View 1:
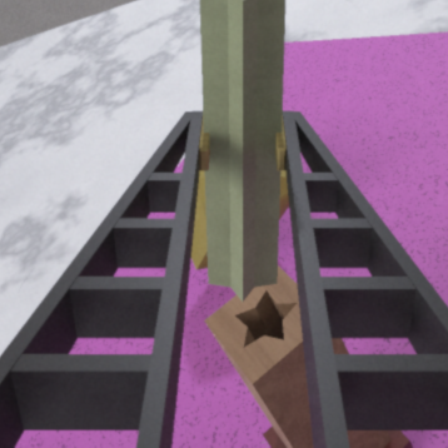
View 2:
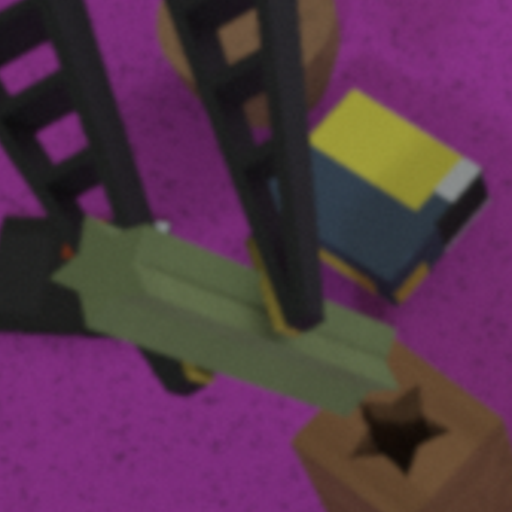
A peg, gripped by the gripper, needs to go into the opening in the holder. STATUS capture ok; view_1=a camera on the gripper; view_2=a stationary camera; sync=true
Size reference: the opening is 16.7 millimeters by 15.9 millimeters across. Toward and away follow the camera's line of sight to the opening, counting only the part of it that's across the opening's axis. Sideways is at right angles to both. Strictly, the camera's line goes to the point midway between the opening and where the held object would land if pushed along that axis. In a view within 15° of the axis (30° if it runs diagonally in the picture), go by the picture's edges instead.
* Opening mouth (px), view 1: (265, 318)
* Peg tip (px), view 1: (242, 275)
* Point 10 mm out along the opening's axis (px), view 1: (250, 292)
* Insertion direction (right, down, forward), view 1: [0.37, 0.79, 0.49]
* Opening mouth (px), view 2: (396, 429)
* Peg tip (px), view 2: (359, 366)
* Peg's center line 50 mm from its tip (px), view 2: (178, 296)
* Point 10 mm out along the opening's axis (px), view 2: (385, 403)
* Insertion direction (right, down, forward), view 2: [-0.02, 0.48, 0.88]
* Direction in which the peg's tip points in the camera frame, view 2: [0.29, 0.25, 0.93]
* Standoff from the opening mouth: 1.91 cm
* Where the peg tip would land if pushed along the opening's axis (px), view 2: (381, 417)
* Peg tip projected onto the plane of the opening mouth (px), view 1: (271, 327)
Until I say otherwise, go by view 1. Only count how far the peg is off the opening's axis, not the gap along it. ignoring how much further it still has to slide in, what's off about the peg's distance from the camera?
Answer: it's too close
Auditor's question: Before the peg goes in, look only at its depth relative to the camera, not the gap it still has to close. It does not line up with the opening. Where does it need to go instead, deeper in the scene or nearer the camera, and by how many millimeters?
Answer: Deeper in the scene, 3.4 mm
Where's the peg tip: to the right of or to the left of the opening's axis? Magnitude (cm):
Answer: Right, 0.04 cm
